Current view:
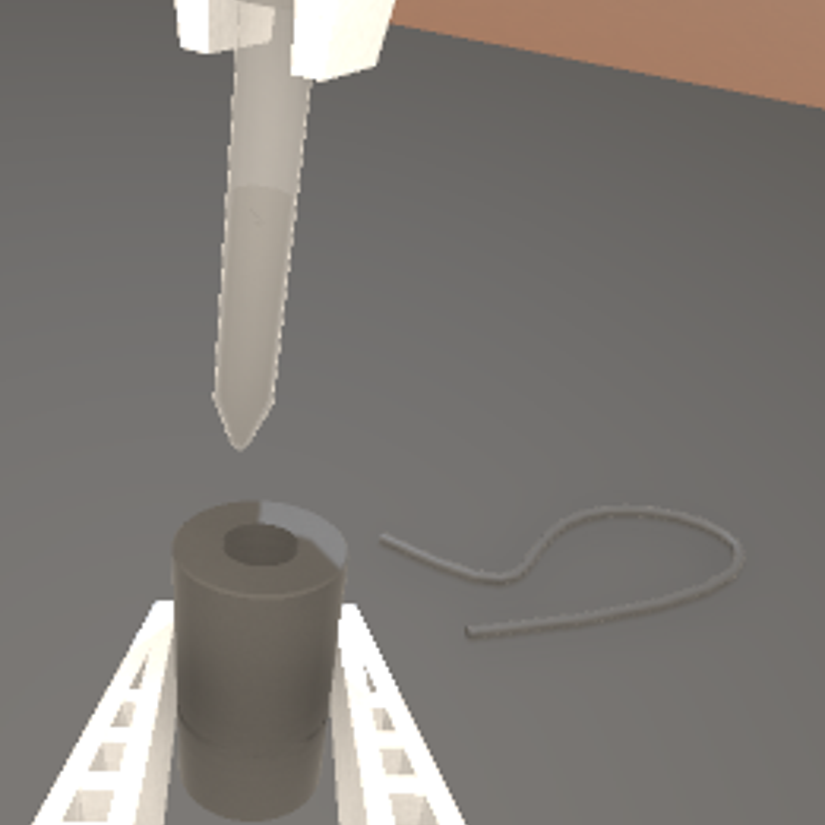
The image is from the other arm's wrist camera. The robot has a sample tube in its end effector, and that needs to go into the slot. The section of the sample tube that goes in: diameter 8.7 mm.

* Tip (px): (239,446)
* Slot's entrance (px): (260,544)
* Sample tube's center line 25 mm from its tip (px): (254,279)
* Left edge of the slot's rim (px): (221,542)
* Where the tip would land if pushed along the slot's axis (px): (238,484)
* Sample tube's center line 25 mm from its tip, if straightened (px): (243,272)
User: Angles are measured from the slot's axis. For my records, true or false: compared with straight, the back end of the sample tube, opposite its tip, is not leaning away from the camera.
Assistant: True
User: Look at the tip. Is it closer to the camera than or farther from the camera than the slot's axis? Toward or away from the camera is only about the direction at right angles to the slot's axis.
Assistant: Farther
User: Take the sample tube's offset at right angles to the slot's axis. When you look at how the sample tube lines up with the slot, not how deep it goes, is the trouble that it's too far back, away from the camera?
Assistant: Yes
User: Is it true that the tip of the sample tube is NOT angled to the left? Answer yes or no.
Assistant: no
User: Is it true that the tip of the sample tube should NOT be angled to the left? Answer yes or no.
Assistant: yes
